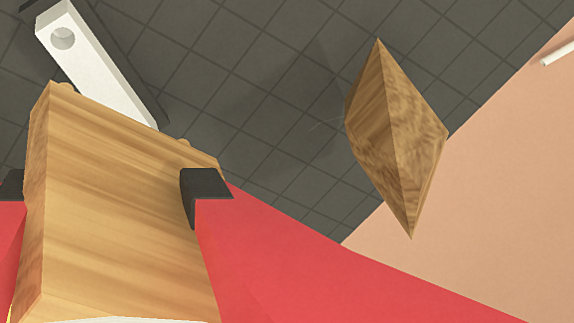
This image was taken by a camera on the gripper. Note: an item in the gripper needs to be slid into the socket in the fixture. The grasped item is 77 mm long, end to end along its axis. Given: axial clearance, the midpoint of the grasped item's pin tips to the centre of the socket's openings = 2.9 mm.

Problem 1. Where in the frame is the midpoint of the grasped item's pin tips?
(125, 118)
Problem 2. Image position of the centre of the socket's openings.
(103, 92)
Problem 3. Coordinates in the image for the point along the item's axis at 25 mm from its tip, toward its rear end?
(134, 171)
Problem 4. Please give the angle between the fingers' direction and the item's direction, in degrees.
20
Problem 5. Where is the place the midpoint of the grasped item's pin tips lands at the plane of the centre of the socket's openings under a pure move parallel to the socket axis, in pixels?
(124, 113)
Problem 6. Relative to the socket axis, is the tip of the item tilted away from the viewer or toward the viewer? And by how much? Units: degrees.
1° toward
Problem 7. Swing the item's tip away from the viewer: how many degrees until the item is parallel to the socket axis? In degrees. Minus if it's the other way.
1
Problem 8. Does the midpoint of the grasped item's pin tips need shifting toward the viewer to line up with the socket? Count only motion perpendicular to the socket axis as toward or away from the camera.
Yes
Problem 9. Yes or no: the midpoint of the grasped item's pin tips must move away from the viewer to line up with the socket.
No
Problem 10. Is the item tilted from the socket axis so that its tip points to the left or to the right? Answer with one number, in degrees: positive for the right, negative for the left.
1
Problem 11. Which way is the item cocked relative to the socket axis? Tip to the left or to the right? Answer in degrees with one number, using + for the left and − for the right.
-1
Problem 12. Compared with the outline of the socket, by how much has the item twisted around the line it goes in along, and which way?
Anticlockwise, 26°.
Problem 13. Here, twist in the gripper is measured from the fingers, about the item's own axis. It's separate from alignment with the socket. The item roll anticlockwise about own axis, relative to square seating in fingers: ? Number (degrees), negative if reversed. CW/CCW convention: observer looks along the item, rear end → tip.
-32
